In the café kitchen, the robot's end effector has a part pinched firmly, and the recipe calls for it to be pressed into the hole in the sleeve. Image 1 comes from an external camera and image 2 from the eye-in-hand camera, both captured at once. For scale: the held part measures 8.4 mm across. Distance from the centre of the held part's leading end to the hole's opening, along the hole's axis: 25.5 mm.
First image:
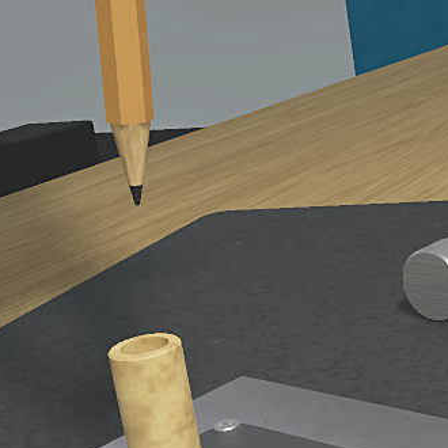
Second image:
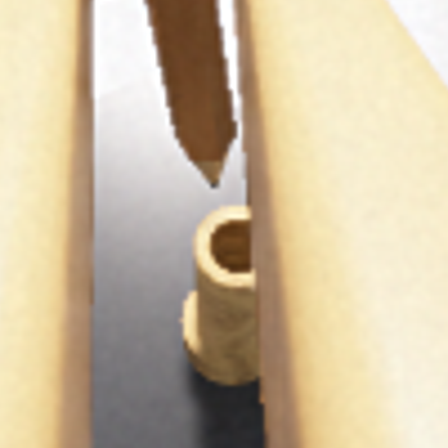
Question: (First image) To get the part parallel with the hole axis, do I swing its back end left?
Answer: Yes
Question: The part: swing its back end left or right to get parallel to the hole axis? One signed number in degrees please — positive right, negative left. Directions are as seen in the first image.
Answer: -6
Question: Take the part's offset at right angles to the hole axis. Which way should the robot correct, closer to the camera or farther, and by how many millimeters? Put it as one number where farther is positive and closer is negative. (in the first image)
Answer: -1.5 mm
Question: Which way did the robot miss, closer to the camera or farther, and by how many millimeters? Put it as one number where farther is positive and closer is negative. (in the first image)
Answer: +1.5 mm
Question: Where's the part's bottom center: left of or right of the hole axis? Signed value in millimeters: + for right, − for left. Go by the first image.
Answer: 3.6
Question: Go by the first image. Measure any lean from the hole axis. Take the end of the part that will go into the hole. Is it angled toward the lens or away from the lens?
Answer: Away from the lens
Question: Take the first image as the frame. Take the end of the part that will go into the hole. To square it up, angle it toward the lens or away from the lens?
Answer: Toward the lens
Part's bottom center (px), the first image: (137,204)
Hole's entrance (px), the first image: (144,345)
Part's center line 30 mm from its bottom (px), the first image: (122,32)
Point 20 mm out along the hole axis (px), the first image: (123,240)
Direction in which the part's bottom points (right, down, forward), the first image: [0.04, 0.95, 0.29]
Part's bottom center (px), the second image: (215,186)
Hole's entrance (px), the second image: (237,246)
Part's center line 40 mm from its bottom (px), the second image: (186,32)
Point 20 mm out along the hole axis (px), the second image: (241,196)
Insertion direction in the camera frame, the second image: [0.09, 0.51, 0.86]
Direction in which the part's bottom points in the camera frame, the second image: [0.18, 0.55, 0.82]
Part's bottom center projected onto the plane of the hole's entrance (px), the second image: (212,251)
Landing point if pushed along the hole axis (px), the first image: (163,339)
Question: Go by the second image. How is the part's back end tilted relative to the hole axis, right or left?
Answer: Left
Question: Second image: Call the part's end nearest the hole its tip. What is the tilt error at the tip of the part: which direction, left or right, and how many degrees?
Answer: Right, 6°
